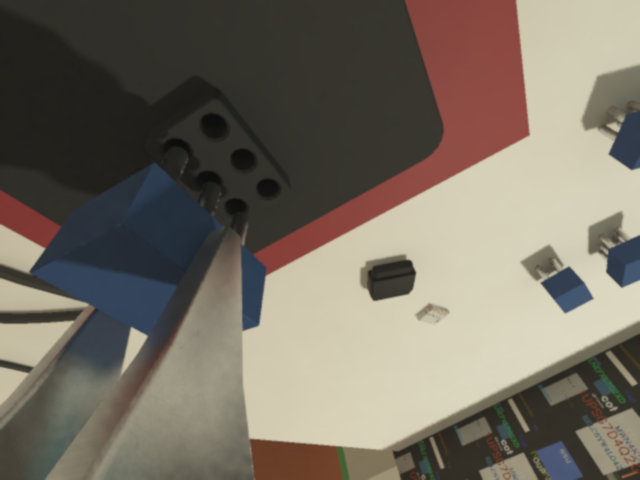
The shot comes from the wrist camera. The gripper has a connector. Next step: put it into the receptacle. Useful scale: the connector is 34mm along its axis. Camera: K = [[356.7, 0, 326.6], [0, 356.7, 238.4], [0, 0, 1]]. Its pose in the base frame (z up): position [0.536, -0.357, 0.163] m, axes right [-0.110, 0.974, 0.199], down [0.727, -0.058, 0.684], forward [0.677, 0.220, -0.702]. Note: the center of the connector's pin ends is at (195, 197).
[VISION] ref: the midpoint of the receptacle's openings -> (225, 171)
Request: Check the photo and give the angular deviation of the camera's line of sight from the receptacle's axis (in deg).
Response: 33°
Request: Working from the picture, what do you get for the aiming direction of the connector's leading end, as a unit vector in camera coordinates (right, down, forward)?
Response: [-0.02, -0.72, 0.70]
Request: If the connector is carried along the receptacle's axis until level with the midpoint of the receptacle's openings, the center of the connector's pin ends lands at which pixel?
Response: (196, 183)
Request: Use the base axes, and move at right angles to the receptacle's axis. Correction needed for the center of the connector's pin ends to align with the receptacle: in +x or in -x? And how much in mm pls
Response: -x, 4 mm
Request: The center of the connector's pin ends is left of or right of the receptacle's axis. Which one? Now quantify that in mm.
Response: left, 8 mm
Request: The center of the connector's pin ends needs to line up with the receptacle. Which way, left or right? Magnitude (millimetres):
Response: right, 8 mm
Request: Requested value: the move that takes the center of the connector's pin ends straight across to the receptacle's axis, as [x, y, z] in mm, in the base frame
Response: [-3.8, 8.2, 0.0]
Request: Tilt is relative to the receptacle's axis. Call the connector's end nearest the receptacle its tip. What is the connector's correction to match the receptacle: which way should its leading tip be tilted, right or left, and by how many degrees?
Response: Left, 10 degrees
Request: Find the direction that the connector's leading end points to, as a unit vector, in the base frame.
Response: [-0.05, 0.18, -0.98]
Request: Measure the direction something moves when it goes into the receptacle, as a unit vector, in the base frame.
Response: [0.00, 0.00, -1.00]
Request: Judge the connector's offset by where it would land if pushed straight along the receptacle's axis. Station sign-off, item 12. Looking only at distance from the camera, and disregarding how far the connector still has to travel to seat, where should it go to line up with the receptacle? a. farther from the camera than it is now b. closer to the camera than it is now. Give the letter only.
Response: b
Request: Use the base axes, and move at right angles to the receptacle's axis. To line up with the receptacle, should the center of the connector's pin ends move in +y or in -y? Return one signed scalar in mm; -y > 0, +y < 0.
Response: -8
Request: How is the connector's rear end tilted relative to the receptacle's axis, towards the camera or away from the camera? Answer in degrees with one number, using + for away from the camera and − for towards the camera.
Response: +4
